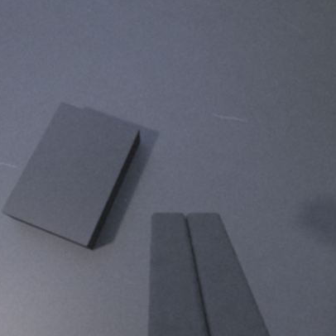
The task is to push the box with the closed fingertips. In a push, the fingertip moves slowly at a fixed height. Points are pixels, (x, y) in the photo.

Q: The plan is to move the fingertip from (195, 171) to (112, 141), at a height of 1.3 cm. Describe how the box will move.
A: It slides, and turns counterclockwise by about 25° (seen from above).
